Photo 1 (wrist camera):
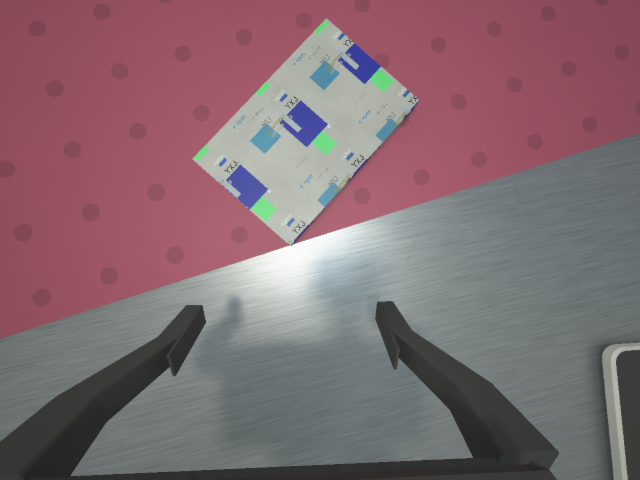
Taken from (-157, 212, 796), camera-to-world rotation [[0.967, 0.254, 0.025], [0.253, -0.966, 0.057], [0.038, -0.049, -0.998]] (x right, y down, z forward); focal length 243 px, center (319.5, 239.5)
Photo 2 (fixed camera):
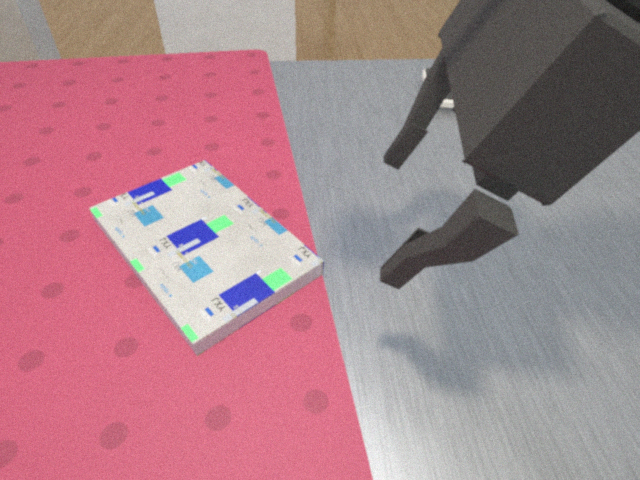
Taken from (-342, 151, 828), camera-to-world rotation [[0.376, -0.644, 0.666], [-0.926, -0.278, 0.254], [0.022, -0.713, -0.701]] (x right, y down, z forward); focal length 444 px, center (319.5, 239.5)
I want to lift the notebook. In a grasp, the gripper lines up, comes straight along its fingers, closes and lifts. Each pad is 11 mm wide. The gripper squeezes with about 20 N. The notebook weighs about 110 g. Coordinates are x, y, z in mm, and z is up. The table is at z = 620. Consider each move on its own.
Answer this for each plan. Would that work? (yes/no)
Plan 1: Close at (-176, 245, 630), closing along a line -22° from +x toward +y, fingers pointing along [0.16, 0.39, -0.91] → no
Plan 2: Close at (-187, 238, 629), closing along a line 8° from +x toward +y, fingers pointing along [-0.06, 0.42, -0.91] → no
